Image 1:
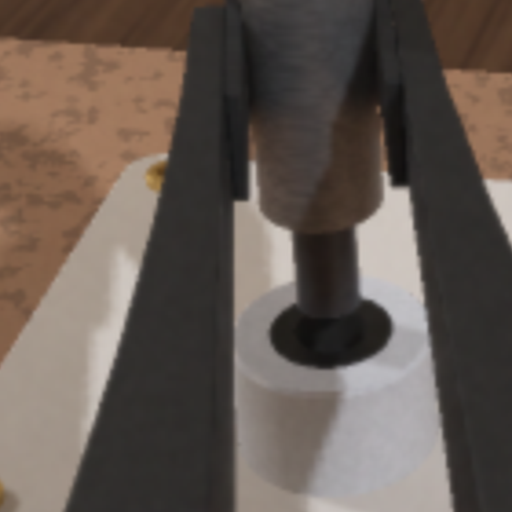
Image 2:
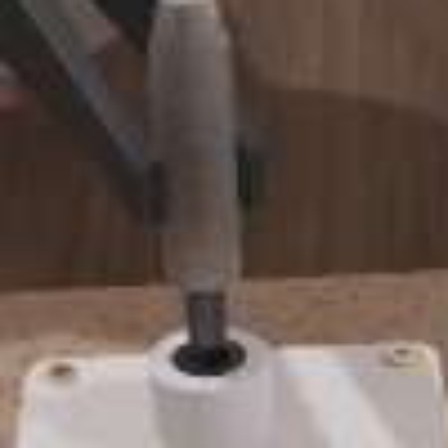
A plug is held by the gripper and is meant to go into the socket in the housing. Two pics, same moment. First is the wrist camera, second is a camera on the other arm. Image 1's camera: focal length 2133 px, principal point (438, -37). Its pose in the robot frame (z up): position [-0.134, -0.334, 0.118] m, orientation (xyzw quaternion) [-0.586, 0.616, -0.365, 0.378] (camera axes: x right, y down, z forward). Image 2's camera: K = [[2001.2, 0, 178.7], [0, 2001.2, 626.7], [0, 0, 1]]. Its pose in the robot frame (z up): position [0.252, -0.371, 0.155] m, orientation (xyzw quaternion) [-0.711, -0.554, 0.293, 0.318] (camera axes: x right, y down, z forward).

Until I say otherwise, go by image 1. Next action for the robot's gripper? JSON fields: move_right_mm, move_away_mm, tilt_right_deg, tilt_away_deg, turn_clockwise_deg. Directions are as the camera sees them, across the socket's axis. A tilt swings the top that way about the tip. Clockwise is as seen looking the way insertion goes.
{"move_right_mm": 0.0, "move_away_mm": -0.1, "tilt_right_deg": 0, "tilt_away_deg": 0, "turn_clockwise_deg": 0}
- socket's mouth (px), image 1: (331, 330)
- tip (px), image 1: (329, 307)
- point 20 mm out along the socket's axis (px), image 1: (316, 129)
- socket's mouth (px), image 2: (208, 357)
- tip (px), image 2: (208, 343)
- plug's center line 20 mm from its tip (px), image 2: (199, 212)
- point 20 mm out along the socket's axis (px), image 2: (200, 228)
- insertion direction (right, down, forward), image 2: [0.07, 0.78, 0.63]
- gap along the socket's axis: 2.3 mm
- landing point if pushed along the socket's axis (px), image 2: (209, 357)
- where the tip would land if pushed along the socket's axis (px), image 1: (331, 330)
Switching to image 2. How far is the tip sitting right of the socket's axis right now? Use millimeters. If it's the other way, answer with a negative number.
0.0
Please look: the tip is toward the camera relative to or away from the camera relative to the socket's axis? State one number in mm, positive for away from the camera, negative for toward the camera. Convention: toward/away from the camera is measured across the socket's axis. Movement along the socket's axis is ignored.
-0.1
